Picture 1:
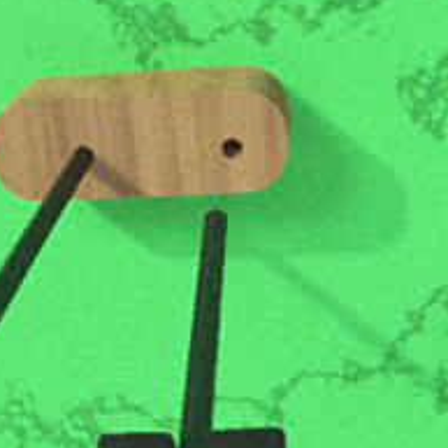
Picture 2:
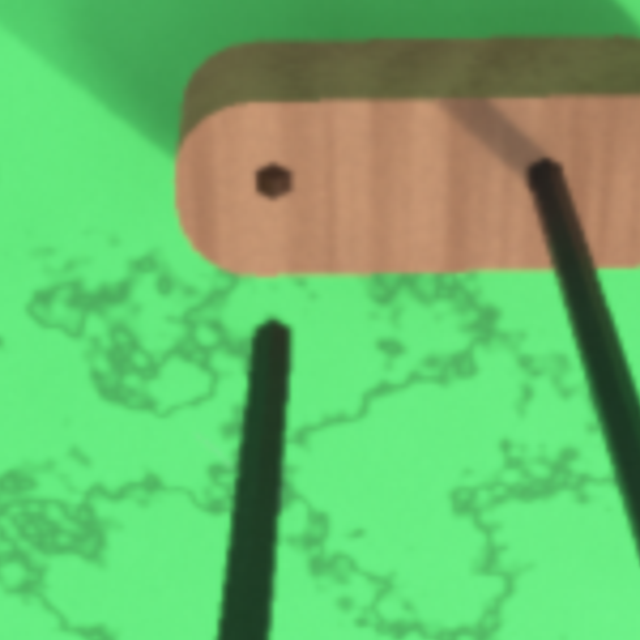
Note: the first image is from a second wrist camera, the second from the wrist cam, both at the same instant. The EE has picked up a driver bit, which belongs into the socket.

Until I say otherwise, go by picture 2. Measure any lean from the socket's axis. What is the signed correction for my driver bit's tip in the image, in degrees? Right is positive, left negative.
-3°
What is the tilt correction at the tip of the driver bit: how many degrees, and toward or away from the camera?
3° toward the camera
